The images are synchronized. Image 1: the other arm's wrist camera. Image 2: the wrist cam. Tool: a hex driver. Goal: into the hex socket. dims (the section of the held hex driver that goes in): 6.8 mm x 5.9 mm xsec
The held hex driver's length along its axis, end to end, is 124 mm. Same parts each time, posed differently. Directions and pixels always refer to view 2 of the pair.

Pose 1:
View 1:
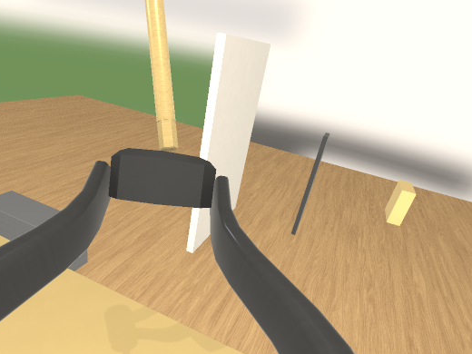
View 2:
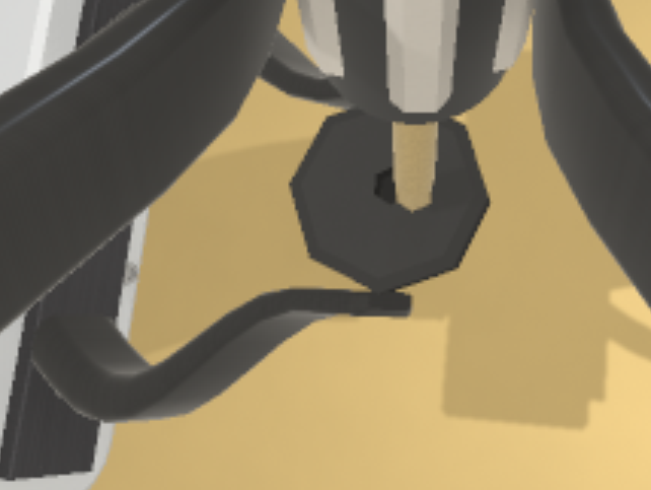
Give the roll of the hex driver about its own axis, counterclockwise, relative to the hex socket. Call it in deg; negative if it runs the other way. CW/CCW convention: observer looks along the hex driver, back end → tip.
0.0
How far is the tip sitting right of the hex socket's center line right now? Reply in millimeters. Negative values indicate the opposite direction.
4.3
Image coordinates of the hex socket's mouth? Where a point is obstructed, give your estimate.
[392, 185]
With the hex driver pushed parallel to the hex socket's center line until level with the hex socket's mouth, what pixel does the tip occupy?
[415, 195]

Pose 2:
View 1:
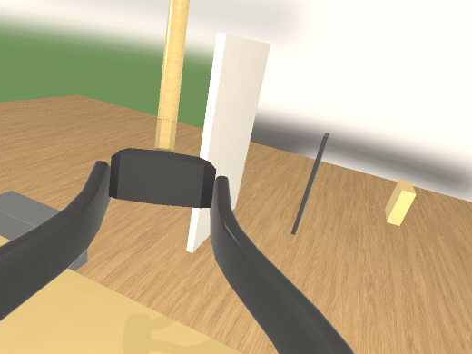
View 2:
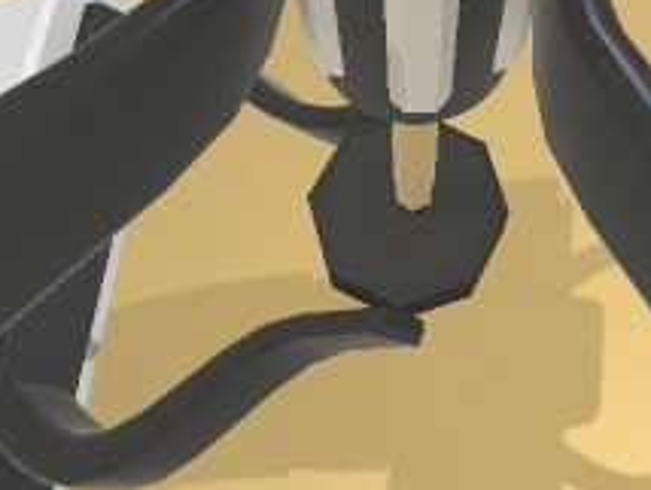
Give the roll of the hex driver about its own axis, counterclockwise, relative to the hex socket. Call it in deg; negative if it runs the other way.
0.0
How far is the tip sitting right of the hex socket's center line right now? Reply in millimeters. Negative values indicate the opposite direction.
0.0
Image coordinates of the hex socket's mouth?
[414, 196]
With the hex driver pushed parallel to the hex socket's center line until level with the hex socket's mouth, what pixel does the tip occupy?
[414, 196]

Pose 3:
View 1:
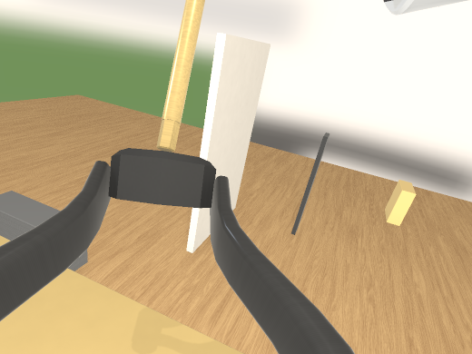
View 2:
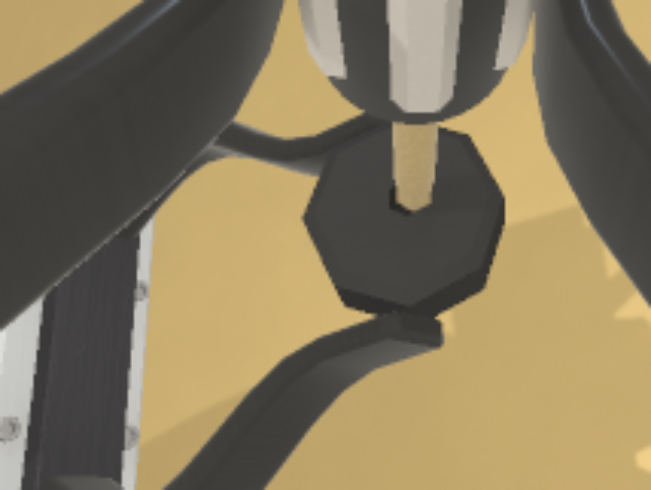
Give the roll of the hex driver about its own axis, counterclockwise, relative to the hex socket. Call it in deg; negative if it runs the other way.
-8.3
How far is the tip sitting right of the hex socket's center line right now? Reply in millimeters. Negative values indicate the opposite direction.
1.5
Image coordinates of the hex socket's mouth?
[406, 197]
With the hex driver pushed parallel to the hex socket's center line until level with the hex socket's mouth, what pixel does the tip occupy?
[415, 198]

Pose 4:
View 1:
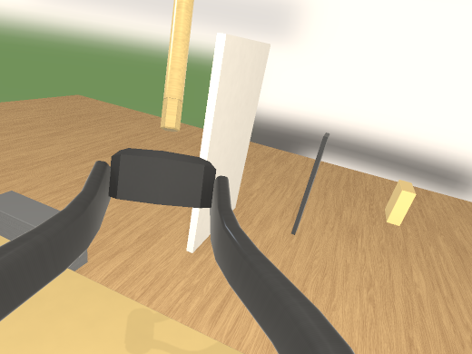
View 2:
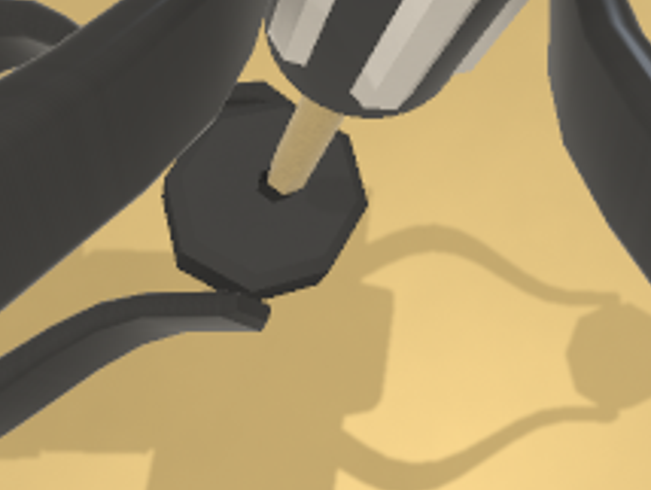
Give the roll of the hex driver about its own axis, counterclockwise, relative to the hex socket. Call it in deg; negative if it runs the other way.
0.0
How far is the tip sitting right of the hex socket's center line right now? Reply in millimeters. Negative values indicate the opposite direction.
1.0
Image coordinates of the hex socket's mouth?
[276, 183]
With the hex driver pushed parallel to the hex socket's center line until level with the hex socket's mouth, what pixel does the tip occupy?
[279, 191]

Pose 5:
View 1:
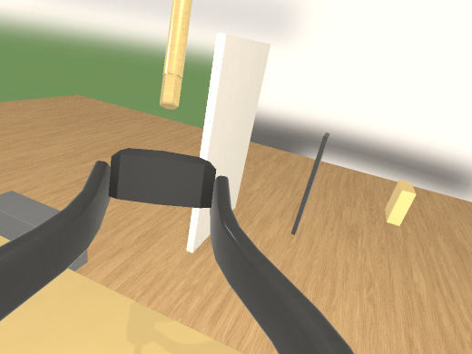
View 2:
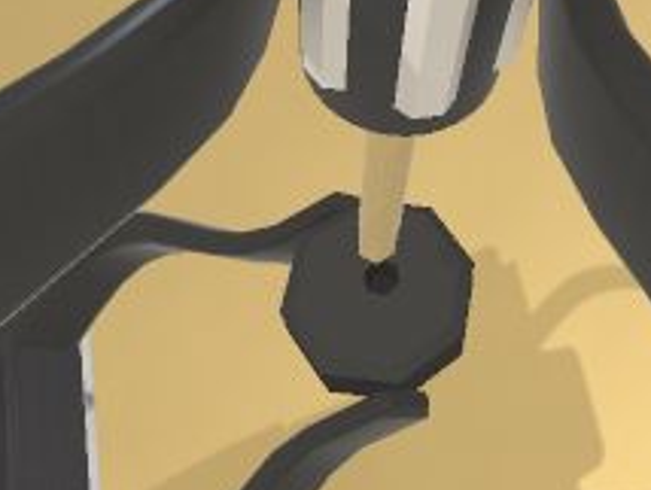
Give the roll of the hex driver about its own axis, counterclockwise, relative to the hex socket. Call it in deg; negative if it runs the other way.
-10.0
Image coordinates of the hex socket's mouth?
[381, 277]
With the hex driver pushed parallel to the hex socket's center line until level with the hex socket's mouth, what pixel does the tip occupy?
[381, 278]

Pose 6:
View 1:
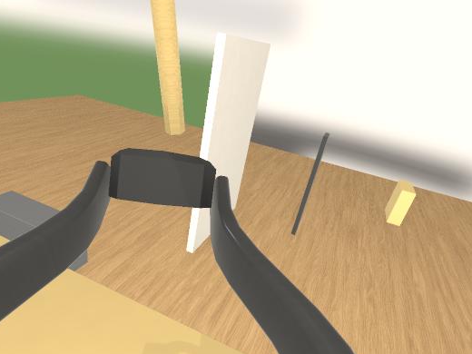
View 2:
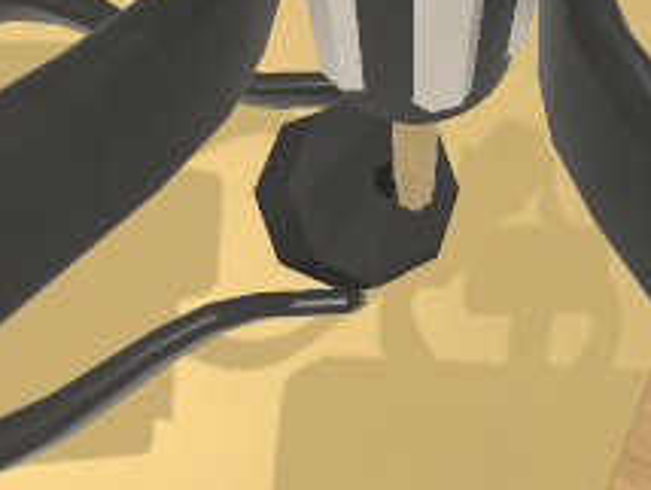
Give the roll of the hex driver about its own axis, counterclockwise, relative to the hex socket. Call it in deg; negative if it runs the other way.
2.8
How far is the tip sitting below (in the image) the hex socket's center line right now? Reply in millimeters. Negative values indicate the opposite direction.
3.2
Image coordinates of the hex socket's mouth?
[389, 180]
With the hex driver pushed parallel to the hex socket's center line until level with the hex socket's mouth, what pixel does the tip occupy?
[388, 199]
